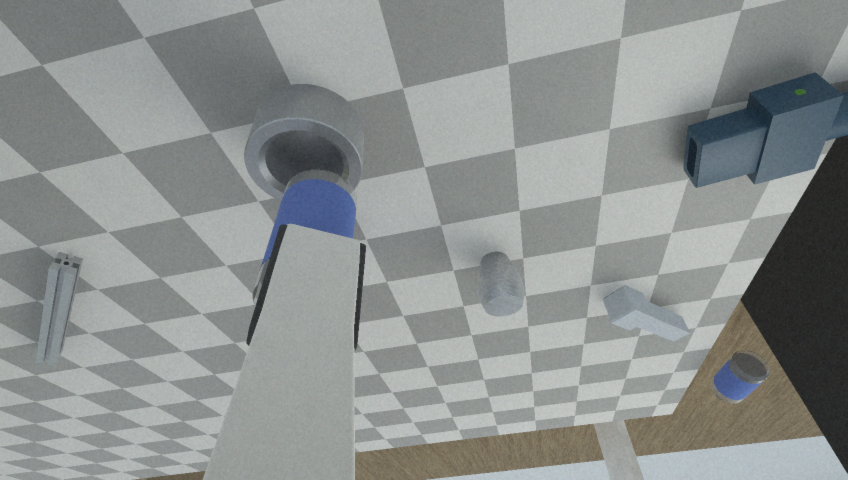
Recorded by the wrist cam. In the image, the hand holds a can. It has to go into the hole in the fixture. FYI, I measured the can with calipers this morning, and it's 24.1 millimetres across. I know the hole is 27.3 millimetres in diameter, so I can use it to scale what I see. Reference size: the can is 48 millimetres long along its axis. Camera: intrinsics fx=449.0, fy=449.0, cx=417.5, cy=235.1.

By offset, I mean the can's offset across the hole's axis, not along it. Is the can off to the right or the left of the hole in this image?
The right
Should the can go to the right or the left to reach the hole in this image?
The left
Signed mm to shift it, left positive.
7.3 mm
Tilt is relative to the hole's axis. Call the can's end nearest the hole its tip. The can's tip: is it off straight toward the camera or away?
Away, by 4°.
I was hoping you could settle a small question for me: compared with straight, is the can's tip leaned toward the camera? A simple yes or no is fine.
No
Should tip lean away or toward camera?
toward
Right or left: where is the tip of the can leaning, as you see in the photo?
right
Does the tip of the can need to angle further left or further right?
Further left
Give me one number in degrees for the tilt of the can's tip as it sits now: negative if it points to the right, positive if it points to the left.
-3°
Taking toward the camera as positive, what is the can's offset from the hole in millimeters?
-0.7 mm
